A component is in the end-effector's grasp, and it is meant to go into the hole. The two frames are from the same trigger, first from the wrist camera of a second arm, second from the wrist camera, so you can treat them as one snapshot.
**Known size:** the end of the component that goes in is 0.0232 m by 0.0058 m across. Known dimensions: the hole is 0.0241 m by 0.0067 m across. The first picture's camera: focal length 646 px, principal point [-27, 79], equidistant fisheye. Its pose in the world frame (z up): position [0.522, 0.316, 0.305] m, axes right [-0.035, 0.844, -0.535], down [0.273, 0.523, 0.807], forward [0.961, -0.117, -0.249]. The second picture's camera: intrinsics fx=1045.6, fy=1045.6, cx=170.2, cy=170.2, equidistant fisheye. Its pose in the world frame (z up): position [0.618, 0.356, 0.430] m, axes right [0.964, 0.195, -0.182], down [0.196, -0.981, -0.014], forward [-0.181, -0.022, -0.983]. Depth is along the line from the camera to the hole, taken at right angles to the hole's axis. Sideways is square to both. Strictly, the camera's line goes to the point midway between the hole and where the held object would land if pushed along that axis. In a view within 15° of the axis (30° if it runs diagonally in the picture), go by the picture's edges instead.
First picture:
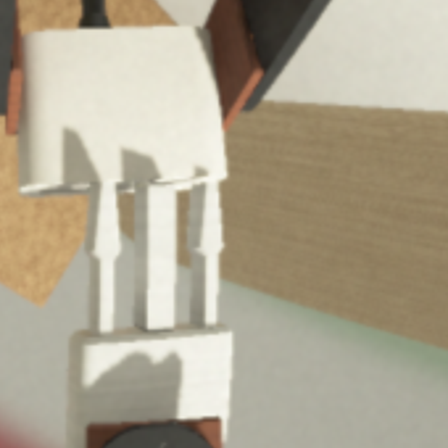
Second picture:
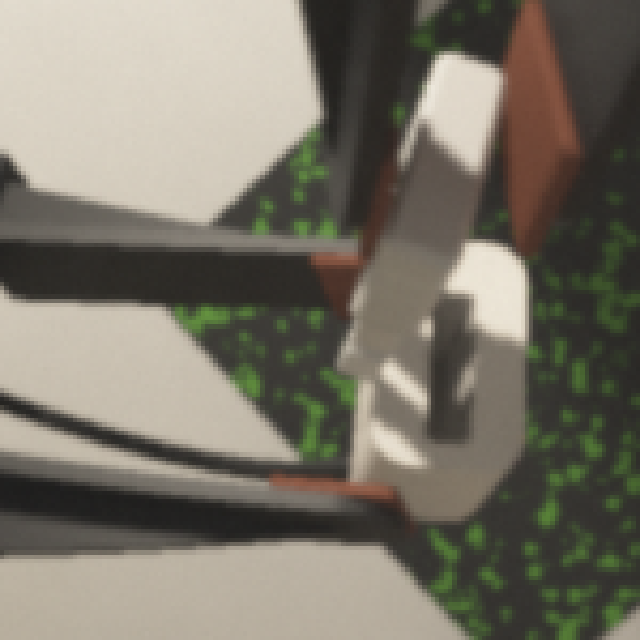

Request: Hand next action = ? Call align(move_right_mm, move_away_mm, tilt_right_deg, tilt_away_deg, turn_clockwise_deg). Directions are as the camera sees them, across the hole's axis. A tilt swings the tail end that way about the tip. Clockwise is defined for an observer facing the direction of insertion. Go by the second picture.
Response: align(13.0, -3.0, -4, 2, -12)
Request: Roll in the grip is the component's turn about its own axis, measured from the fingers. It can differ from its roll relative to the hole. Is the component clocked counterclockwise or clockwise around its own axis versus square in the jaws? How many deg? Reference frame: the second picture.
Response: clockwise, 21 deg
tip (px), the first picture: [154, 183]
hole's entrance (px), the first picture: [106, 188]
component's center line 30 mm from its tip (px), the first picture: [151, 363]
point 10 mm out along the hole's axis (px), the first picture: [108, 243]
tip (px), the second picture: [376, 314]
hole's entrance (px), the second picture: [451, 365]
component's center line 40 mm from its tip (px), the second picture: [439, 176]
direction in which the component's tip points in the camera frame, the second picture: [-0.01, 0.51, 0.86]
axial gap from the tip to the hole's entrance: 0.7 mm
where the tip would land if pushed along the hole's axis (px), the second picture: [375, 316]
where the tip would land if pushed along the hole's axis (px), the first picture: [154, 178]
